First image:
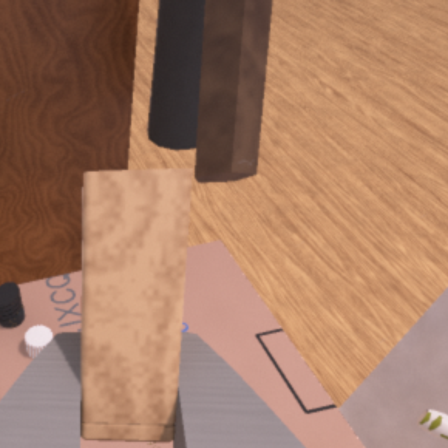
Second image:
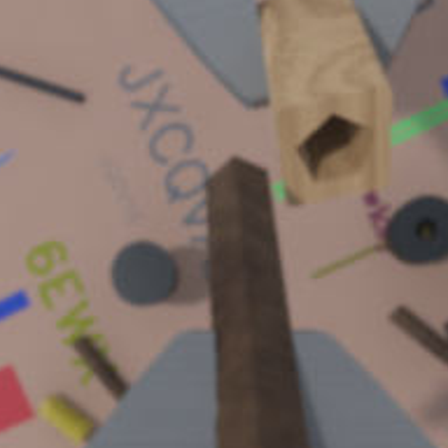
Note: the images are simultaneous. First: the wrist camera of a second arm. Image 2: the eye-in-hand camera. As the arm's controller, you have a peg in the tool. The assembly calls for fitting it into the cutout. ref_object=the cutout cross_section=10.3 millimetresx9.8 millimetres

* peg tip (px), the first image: (222,177)
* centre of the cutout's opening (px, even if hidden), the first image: (131,179)
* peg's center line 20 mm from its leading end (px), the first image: (234,26)
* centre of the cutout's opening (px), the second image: (335,150)
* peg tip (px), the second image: (237,184)
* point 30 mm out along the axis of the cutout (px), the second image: (373,292)
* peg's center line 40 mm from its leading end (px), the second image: (257,391)
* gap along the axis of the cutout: 0.2 mm
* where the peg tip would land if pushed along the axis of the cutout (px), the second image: (237,183)
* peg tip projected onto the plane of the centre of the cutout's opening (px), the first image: (222,179)

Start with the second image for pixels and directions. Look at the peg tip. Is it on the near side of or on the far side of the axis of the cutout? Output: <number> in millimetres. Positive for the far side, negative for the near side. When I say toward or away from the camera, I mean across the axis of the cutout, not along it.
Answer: 1.2

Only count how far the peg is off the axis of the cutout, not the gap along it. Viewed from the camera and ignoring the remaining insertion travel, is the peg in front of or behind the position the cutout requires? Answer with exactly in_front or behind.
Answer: behind

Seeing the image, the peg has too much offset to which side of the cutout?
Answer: The left

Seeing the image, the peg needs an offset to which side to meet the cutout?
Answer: The right

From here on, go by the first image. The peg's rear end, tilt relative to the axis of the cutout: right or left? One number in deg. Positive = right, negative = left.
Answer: 0
